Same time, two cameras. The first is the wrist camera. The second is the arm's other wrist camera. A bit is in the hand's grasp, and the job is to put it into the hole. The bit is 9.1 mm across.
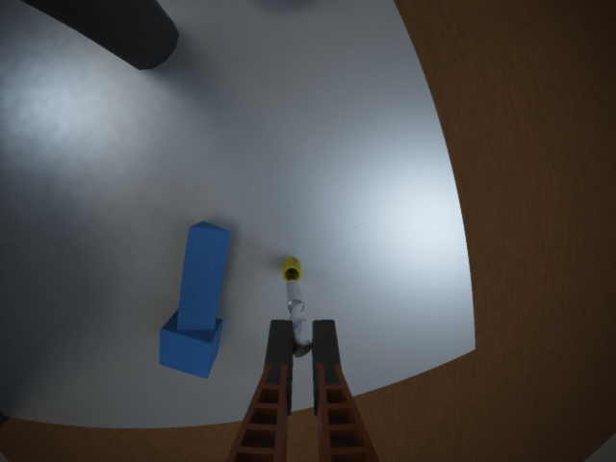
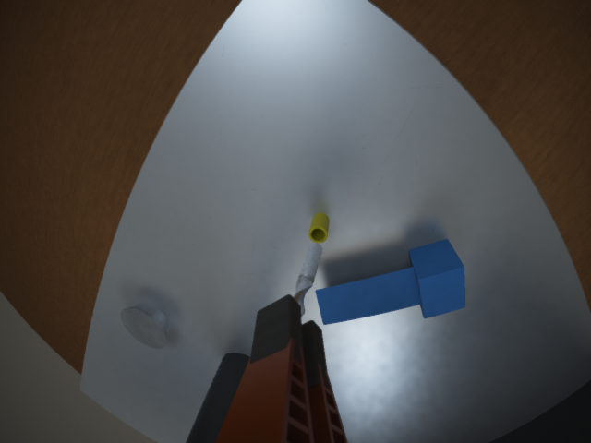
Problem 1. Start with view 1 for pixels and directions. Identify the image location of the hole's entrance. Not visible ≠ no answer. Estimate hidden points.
(291, 274)

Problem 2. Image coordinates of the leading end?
(292, 285)

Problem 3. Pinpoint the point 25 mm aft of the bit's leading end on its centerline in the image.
(294, 298)

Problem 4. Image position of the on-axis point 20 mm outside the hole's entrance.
(291, 283)

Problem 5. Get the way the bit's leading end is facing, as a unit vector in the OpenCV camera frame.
[-0.09, -0.13, 0.99]

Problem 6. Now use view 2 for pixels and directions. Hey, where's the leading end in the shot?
(316, 248)

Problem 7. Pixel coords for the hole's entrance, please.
(318, 235)

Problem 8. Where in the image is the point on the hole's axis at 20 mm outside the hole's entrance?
(315, 248)

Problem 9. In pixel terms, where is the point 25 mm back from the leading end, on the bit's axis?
(309, 268)

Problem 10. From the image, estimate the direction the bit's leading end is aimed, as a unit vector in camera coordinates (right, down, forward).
[0.23, -0.39, 0.89]

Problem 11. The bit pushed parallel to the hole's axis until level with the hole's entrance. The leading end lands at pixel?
(318, 234)

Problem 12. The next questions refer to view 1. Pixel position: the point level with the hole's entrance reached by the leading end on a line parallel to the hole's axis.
(292, 275)

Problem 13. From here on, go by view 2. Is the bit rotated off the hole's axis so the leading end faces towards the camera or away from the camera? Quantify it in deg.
1 degree away

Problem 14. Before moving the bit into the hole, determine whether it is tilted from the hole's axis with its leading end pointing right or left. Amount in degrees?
3 degrees right

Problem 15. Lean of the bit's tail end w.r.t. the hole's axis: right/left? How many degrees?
3 degrees left

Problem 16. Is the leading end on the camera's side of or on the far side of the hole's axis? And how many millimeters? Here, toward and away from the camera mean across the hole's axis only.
0.9 mm to the camera's side
